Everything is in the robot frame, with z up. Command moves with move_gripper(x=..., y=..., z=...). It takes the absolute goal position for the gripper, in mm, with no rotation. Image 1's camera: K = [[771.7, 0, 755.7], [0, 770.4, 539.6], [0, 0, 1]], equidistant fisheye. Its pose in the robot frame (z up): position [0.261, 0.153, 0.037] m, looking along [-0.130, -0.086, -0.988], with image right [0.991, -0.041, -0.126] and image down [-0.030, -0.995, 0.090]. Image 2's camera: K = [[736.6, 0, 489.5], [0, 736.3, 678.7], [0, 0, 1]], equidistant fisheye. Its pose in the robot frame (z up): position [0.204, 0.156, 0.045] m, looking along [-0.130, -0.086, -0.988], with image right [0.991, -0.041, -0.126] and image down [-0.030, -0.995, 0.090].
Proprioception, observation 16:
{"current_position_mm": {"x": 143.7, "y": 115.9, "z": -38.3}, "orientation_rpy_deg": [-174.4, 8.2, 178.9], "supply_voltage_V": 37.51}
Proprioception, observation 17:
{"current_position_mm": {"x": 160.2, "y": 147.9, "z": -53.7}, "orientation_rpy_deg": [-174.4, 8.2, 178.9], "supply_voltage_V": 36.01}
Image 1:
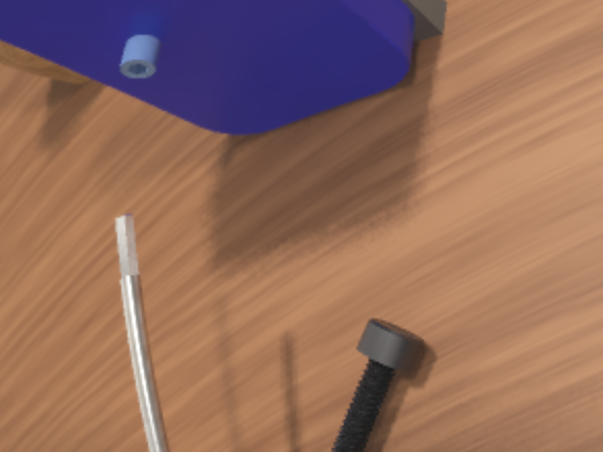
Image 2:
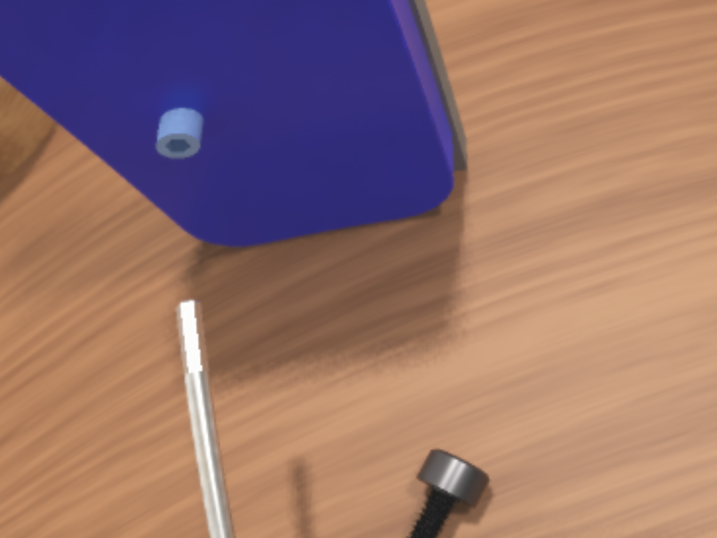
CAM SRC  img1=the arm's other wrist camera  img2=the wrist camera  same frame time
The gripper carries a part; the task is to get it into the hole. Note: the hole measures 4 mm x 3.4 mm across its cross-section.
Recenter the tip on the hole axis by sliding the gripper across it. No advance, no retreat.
move_gripper(x=155.1, y=147.9, z=-54.4)
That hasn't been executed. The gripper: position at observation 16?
{"x": 143.7, "y": 115.9, "z": -38.3}
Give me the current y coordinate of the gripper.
147.9
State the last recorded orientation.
[-174.4, 8.2, 178.9]
